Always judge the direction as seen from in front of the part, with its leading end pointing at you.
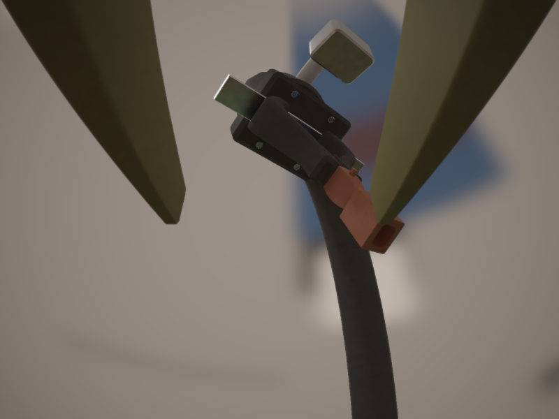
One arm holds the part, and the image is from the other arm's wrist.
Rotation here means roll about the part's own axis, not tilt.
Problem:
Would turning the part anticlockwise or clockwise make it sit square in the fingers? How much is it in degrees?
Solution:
clockwise, 9°
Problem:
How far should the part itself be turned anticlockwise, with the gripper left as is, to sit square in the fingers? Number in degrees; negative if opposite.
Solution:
-9
